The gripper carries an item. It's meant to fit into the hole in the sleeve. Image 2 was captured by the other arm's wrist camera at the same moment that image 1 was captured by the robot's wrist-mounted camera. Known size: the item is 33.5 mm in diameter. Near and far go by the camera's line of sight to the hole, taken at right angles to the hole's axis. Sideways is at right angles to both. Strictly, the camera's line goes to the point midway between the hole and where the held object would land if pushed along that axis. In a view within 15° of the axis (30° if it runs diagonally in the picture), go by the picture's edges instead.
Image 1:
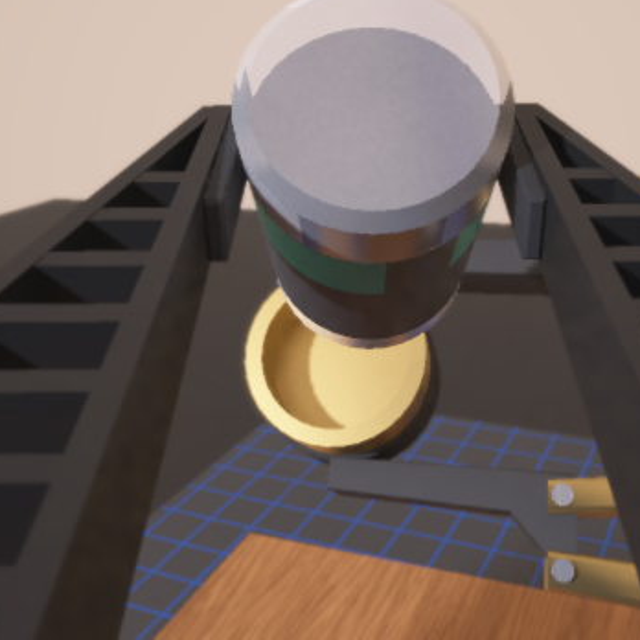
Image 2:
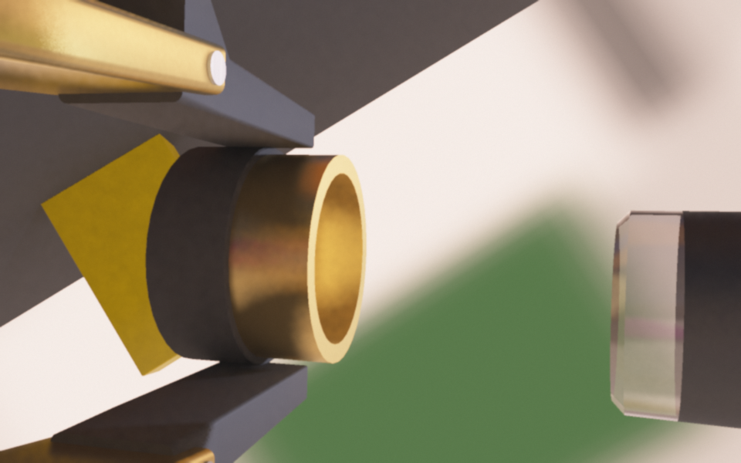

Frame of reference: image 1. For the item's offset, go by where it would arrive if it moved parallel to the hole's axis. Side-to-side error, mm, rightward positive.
15.4 mm
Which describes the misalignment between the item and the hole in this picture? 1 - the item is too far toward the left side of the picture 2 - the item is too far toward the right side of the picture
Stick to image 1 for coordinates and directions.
2
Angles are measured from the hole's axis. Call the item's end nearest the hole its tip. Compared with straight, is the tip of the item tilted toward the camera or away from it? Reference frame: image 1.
The tip is tilted 5° away from the camera.
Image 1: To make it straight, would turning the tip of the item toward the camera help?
Yes
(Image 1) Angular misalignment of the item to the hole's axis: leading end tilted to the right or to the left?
Left
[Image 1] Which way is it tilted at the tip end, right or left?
left
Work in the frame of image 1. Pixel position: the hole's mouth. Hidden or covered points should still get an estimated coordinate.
(334, 352)
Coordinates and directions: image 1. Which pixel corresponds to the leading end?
(369, 259)
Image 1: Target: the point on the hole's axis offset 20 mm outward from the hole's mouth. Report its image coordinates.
(319, 331)
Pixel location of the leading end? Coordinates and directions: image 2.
(615, 310)
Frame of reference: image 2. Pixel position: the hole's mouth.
(341, 258)
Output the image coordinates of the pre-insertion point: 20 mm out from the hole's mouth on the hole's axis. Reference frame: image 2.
(438, 262)
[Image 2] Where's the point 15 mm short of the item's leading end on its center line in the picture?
(715, 316)
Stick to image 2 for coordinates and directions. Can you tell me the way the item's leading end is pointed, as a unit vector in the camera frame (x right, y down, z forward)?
[-0.93, -0.02, 0.37]
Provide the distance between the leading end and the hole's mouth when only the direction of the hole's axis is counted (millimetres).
52.0 mm
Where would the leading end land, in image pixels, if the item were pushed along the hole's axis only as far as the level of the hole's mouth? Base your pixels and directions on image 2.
(318, 294)
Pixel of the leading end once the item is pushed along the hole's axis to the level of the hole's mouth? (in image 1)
(398, 329)
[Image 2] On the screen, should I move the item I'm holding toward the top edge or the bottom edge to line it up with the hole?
top
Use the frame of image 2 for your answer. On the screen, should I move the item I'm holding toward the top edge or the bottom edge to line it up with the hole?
top
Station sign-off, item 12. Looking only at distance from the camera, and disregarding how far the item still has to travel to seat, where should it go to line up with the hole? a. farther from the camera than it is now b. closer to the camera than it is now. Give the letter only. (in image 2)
a
